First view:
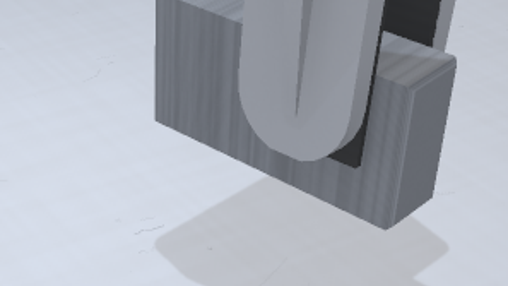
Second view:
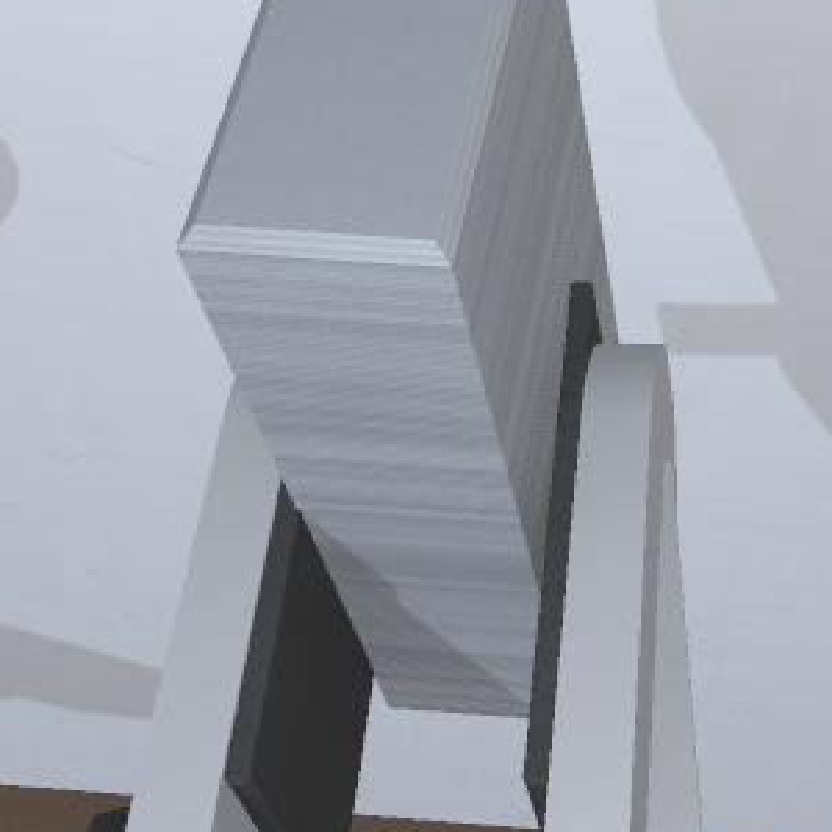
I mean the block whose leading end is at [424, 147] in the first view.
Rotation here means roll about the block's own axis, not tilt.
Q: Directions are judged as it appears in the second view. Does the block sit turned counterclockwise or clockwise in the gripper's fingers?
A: clockwise

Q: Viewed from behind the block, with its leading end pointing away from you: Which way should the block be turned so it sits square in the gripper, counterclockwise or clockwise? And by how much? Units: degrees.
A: 5° counterclockwise

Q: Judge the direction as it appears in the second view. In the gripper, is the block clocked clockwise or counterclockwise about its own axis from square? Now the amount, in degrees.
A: 5° clockwise

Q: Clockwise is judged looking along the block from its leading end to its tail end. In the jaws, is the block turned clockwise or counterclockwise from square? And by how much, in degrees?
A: 5° counterclockwise
